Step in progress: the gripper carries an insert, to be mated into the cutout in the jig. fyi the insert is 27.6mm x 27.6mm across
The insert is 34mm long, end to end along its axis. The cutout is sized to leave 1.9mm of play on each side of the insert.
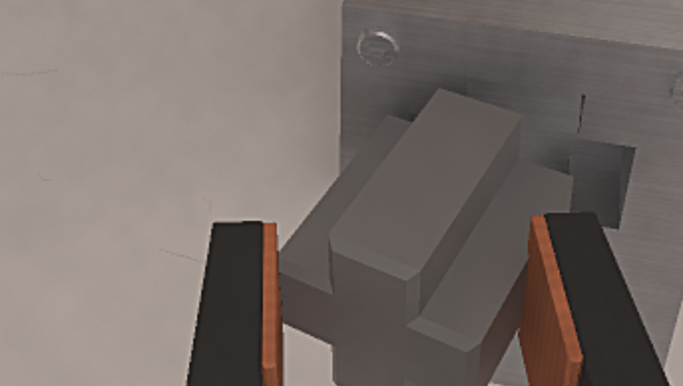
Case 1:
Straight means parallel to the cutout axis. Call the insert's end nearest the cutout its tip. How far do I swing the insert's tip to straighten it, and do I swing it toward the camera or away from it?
2°, away from the camera
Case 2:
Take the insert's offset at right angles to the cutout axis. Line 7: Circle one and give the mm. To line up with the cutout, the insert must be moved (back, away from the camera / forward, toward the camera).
Back, away from the camera, 2.1 mm
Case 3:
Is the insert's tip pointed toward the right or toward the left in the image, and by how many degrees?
Toward the right, 16°
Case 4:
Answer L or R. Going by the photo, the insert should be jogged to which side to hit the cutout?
R
